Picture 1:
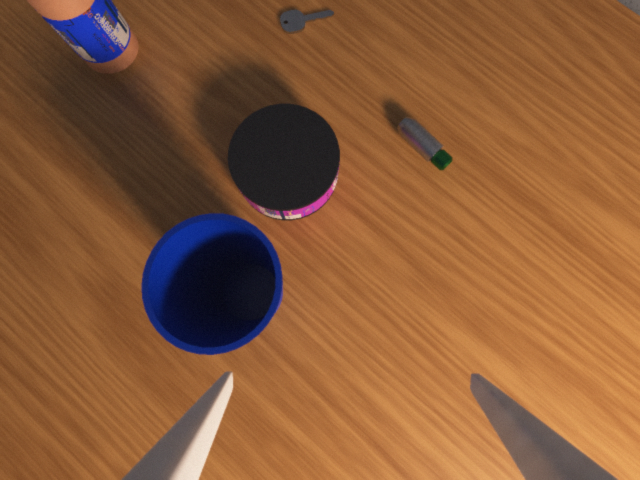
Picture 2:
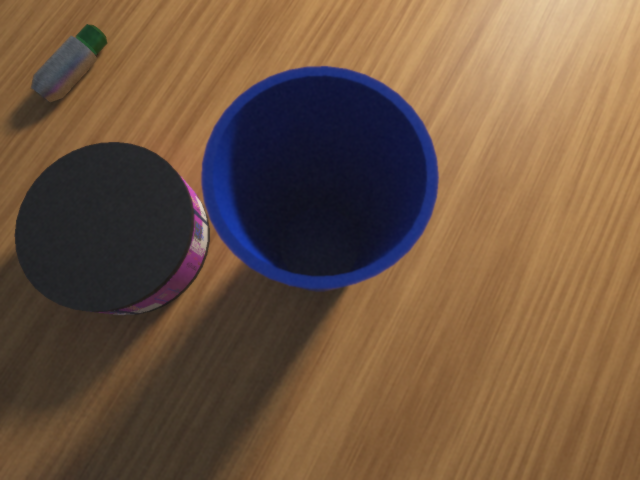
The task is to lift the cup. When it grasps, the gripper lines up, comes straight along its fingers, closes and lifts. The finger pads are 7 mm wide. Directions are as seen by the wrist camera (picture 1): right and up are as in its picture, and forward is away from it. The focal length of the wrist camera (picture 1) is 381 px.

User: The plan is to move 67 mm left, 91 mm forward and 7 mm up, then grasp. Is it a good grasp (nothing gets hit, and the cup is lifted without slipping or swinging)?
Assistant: Yes.
